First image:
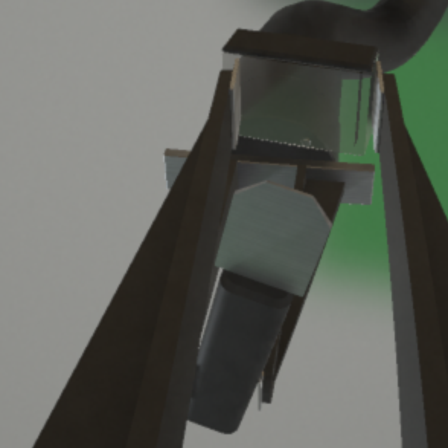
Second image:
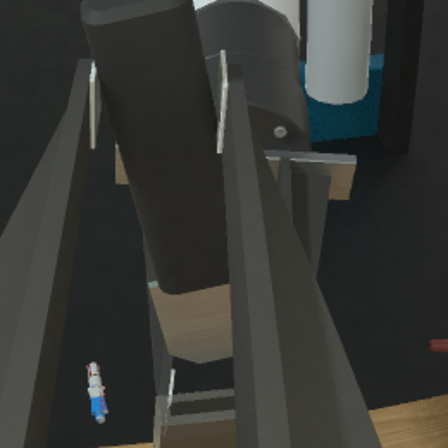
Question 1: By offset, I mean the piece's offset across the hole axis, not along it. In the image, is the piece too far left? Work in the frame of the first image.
Yes
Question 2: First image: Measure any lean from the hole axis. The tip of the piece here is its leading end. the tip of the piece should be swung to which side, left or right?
left
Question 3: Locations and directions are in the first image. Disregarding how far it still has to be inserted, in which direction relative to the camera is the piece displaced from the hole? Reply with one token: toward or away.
toward
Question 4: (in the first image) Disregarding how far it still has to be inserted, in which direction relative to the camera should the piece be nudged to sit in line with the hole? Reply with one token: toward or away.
away
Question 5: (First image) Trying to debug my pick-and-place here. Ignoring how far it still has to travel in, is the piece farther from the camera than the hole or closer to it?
Closer
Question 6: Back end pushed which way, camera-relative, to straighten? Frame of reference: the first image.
Toward the camera.
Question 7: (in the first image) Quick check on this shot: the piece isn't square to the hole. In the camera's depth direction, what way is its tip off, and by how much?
Toward the camera, 5°
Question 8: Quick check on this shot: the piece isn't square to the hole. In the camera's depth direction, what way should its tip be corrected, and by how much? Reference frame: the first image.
Away from the camera, 5°
